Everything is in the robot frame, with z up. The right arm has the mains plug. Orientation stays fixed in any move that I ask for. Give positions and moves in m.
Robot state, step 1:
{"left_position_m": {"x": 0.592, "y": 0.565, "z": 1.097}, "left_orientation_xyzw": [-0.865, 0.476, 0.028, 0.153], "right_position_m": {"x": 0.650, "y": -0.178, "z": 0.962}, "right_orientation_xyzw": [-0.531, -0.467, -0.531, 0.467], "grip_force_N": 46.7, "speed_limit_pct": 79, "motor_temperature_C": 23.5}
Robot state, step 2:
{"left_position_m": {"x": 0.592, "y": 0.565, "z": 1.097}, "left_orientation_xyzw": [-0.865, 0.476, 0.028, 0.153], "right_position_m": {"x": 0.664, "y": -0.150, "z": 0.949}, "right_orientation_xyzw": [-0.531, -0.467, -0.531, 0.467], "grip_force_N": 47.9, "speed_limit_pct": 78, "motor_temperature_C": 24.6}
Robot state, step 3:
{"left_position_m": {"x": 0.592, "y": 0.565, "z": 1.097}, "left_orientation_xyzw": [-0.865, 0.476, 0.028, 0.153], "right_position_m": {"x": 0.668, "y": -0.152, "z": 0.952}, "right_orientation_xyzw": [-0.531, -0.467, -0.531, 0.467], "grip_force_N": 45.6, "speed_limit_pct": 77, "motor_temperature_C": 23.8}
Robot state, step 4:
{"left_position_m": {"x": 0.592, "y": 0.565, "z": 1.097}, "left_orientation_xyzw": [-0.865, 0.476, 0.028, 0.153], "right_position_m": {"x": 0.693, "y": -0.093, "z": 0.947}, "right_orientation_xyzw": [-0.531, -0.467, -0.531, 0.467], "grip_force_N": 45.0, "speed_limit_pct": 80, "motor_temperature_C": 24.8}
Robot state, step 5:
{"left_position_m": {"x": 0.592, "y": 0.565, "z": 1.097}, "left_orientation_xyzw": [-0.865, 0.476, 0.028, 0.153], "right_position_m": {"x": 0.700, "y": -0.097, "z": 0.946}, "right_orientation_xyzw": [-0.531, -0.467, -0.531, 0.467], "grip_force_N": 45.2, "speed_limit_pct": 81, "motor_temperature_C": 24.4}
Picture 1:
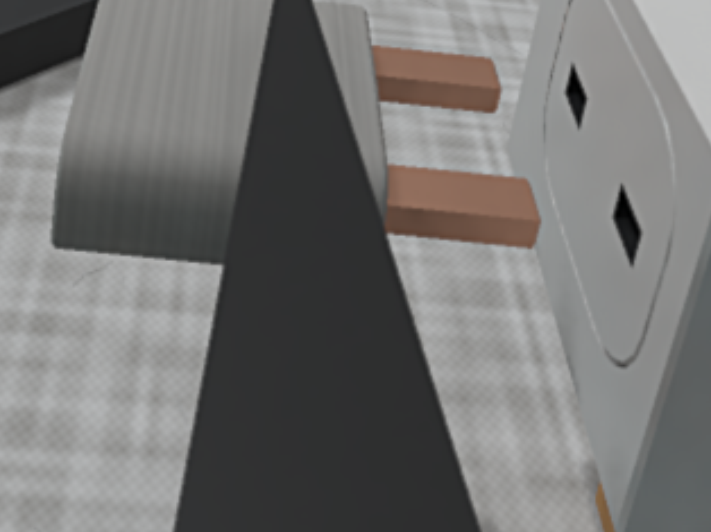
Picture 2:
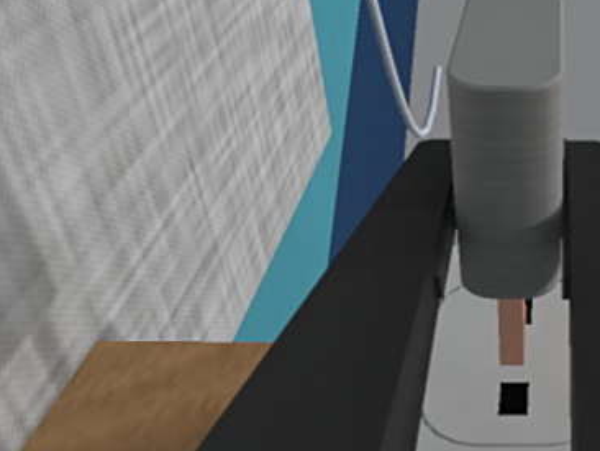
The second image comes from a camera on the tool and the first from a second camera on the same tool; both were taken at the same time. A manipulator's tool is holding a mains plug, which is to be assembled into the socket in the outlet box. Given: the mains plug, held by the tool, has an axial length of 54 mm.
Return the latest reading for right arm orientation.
[-0.531, -0.467, -0.531, 0.467]

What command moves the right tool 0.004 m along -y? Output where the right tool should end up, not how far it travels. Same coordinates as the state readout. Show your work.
Now at {"x": 0.700, "y": -0.097, "z": 0.946}
Move by {"x": 0.000, "y": -0.004, "z": 0.000}
x: 0.700 + 0.000 = 0.700
y: -0.097 - 0.004 = -0.101
z: 0.946 + 0.000 = 0.946
Answer: {"x": 0.700, "y": -0.101, "z": 0.946}

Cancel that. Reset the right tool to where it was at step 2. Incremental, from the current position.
{"x": -0.036, "y": -0.053, "z": 0.003}
